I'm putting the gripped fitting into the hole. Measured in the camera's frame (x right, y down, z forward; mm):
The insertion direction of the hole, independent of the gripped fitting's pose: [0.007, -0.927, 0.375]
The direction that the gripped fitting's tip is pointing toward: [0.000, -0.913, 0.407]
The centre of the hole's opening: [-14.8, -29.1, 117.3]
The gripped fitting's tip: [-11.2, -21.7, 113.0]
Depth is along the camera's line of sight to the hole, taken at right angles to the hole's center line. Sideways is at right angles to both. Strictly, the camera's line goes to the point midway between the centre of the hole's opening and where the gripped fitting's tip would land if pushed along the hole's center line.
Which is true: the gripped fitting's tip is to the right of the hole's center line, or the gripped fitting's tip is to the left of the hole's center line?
right

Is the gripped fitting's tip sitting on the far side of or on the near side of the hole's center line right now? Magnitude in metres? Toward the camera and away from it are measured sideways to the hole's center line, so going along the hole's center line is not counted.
near side, 0.0017 m

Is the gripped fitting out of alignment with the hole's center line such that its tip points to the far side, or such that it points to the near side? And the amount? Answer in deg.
far side, 2 degrees
